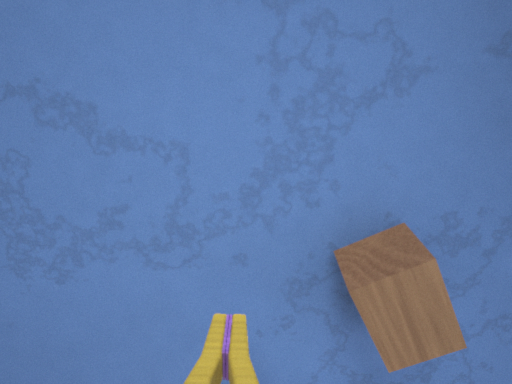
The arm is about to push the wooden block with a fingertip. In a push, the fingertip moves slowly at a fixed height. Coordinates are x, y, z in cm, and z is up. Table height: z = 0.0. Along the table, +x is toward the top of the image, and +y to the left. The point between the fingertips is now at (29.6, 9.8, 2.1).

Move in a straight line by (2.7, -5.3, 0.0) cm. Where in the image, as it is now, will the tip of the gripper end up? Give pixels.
(364, 274)

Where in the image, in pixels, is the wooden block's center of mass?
(396, 296)

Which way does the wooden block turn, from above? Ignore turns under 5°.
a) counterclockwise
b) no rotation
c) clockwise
c
